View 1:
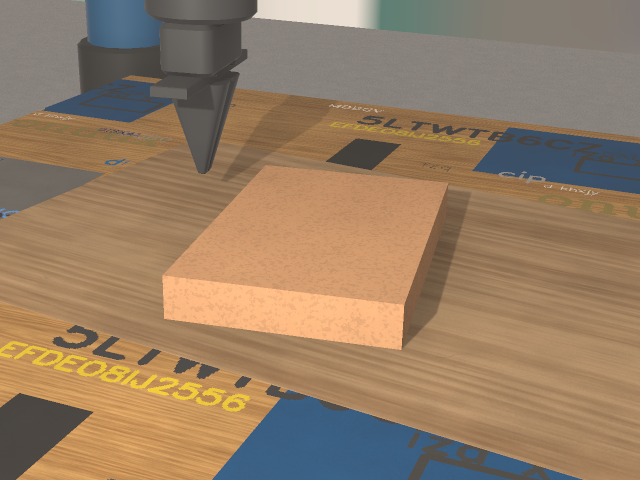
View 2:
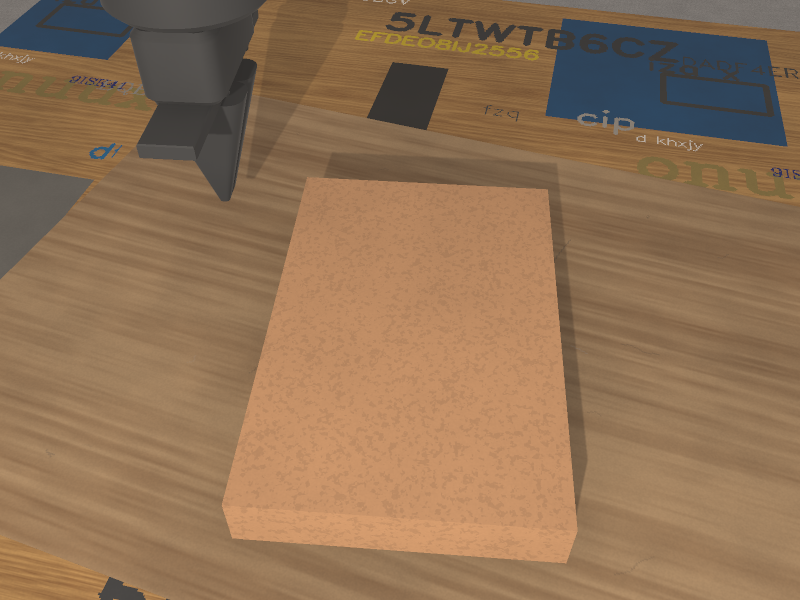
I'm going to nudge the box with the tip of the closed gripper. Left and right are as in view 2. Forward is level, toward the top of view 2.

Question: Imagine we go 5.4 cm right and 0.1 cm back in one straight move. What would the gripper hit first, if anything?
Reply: The box
